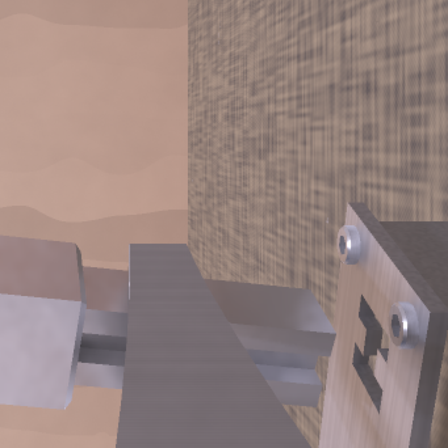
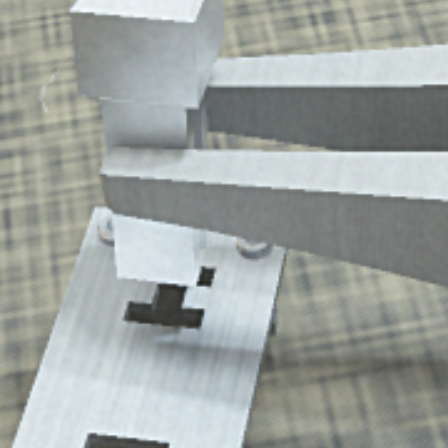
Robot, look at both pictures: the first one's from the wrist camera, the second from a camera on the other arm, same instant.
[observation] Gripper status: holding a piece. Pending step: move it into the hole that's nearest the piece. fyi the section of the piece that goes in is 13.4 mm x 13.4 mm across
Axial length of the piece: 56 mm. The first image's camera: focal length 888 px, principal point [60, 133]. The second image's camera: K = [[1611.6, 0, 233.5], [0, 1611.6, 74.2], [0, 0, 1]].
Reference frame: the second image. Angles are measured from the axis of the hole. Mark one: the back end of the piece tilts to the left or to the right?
right

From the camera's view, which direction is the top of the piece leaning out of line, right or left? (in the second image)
Right

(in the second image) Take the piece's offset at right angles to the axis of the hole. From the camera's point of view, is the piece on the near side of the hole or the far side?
The far side.

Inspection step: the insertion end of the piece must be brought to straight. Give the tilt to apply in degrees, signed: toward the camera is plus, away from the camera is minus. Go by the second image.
-6.4°

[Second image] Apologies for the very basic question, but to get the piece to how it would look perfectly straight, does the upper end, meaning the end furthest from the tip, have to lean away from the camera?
No
